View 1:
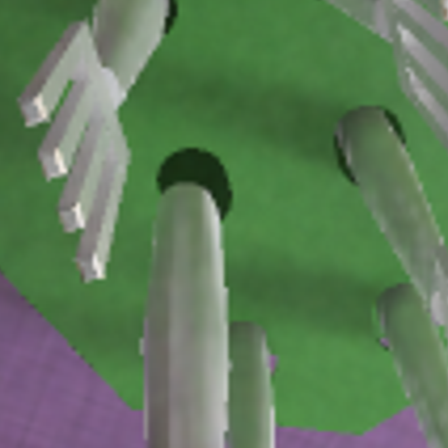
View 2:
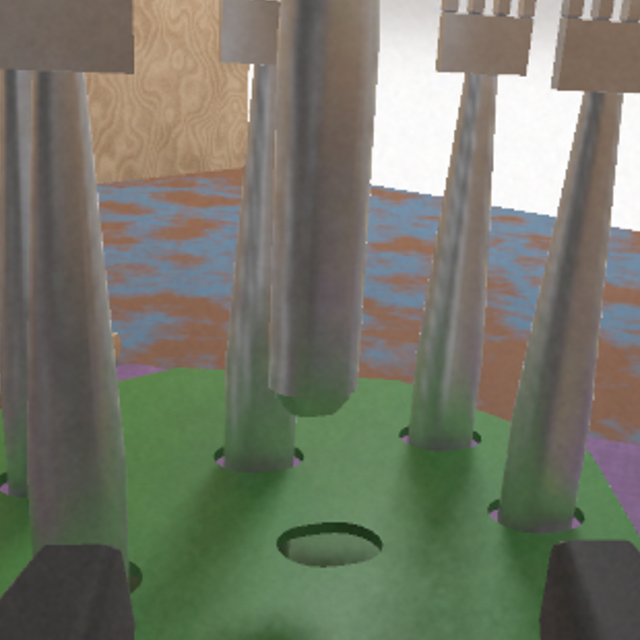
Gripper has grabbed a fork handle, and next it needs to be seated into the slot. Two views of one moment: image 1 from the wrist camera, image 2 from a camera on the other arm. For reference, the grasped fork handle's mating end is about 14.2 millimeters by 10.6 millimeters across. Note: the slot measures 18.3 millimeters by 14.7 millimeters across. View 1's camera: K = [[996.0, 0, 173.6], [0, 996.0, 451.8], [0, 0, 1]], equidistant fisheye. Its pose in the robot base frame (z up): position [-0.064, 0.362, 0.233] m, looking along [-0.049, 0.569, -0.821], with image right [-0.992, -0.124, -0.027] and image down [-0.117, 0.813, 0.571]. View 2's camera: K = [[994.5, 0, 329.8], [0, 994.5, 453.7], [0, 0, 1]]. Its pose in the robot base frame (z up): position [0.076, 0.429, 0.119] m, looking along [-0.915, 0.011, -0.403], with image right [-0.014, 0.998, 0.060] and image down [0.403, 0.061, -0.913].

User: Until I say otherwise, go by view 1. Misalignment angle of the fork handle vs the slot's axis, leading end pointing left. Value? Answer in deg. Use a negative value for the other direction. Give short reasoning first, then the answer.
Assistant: Leading end at [189, 212]
50 mm back along its center line: [186, 339]
If it were straight, that would be at [184, 342]
The difference has a component of 1.9 px right
At about 7.25 px/mm, that's 1.9 / 7.25 = 0.3 mm
Its back end leans asin(0.3 / 50) = 0° that way
Final answer: 0
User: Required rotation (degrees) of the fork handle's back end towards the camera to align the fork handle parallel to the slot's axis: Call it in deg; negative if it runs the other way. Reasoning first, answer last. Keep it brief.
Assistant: If it were straight, the fork handle would be seen about 21° from end-on
It's seen about 21° from end-on
Its back end leans 21 - 21 = 0°
Final answer: 0
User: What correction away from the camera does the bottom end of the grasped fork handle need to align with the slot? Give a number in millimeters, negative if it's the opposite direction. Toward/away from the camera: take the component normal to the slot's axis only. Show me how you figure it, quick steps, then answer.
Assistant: View 1: leading end at [189, 212], slot at [194, 189]
View 2: leading end at [312, 409], slot at [329, 543]
Let g be the gap along the axis, d the offset away from view 1's camera, and s the offset to the right in view 1
s ≈ -0.9 mm
In view 1 it looks 4.2 mm out along the axis: 0.34 g + 0.94 d + 0.01 s = 4.2
In view 2 it looks 20.9 mm out along the axis: 0.88 g + 0.06 d + 0.48 s = 20.9
Solving: g = 24.5 mm, d = -4.4 mm
Final answer: 4.4
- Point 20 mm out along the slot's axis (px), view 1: [193, 225]
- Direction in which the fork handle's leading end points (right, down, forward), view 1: [0.02, -0.56, 0.83]
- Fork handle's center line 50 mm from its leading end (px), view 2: [327, 70]
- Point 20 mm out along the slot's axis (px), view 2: [337, 434]
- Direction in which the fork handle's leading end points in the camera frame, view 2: [-0.05, 0.92, 0.40]
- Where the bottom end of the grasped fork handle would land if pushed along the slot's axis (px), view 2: [304, 546]
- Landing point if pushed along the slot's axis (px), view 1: [190, 169]
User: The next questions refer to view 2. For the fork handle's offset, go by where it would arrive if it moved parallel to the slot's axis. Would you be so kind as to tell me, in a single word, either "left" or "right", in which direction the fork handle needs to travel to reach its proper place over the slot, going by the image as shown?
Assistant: right
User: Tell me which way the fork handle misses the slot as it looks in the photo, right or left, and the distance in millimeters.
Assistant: Left, 4.2 millimeters
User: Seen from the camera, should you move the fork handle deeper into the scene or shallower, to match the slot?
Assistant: Deeper
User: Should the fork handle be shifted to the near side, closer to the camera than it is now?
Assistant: No
